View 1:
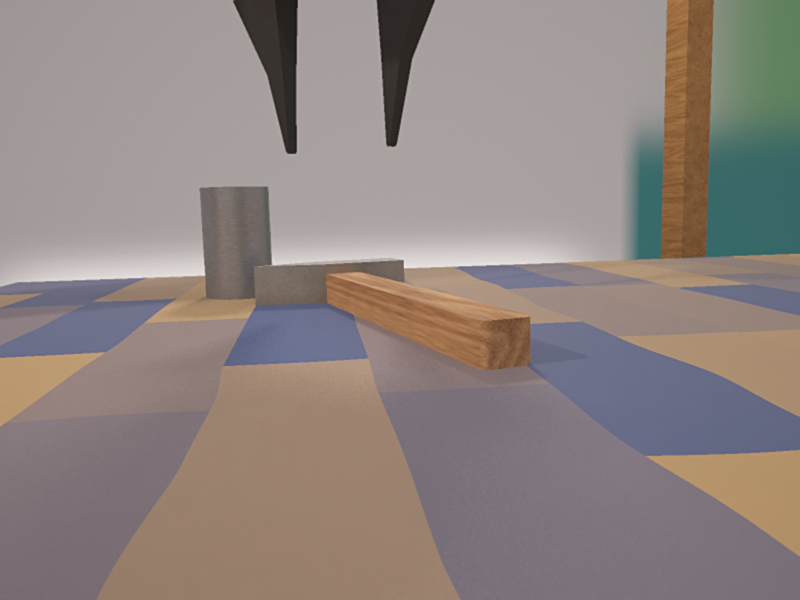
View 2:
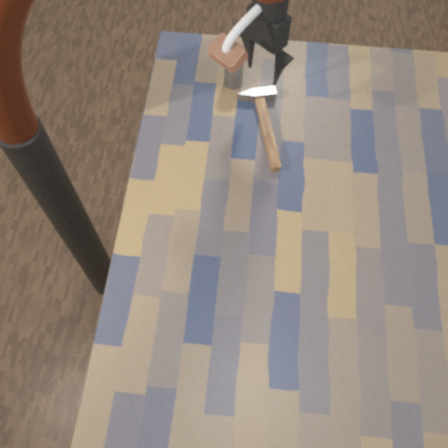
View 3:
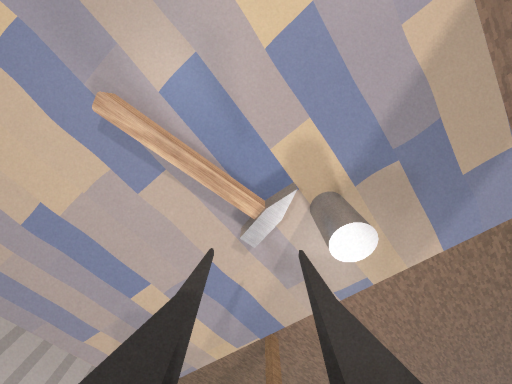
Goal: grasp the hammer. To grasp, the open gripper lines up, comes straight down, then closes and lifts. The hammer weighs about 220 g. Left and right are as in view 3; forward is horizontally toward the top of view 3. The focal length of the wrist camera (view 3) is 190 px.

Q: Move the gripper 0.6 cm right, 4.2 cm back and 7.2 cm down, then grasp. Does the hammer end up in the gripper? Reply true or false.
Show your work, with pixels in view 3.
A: Open fingertips: [235, 238] and [288, 239]
Their height above the table: 0.5 cm
Way in: clear.
The fingers overlap it by 1.5 cm from their tips.
They meet a corner or a slope.
That's too steep for friction to hold.
Answer: false

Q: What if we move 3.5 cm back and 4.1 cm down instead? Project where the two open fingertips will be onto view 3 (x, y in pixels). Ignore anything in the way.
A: [226, 252] and [287, 253]

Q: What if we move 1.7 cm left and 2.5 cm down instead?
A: [199, 230] and [271, 232]

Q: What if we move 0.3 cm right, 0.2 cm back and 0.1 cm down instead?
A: [218, 252] and [302, 254]

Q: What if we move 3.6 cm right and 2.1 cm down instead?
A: [264, 234] and [339, 235]

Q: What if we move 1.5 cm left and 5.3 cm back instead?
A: [200, 303] and [274, 304]

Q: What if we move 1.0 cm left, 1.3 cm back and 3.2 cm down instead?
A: [211, 238] and [278, 240]

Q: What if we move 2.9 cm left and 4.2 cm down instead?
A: [192, 220] and [258, 221]

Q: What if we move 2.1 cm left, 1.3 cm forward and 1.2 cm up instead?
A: [173, 247] and [269, 249]
